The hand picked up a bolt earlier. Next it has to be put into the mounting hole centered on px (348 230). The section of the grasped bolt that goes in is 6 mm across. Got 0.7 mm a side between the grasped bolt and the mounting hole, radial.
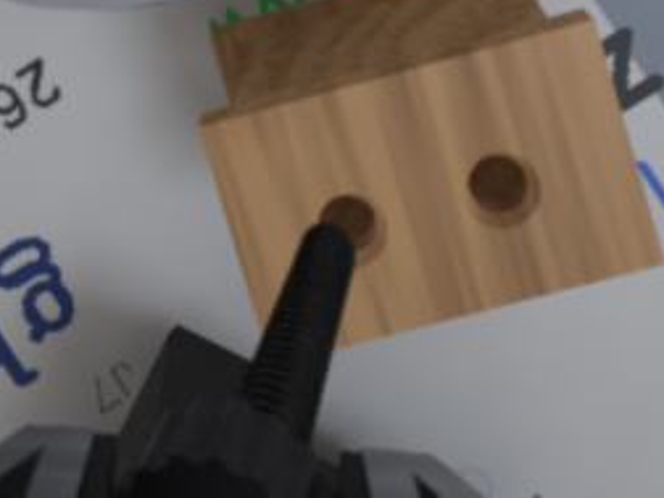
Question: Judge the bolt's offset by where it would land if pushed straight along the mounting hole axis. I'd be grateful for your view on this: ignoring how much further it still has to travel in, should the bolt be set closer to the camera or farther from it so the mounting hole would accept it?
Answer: farther
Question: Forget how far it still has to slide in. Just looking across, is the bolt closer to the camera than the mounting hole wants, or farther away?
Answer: closer
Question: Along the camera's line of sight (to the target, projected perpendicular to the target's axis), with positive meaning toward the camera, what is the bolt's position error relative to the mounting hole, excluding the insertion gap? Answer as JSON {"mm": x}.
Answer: {"mm": 10.3}
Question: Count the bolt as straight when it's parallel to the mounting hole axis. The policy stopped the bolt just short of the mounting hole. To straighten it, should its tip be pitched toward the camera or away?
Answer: Its tip should be pitched toward the camera.
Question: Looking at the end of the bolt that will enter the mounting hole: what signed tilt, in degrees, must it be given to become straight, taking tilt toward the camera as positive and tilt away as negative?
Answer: 15°
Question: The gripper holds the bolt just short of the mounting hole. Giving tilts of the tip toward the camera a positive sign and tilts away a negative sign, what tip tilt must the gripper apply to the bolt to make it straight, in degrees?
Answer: +15°
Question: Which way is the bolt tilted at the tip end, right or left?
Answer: Right
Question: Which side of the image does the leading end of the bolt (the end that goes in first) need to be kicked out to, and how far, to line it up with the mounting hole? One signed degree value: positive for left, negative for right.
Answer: 12°
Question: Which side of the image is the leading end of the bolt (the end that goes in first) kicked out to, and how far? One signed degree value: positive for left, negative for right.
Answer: -12°
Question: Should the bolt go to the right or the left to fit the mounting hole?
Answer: It should go to the right.
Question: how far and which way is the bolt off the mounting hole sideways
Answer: 2.6 mm left
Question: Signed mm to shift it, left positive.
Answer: -2.6 mm
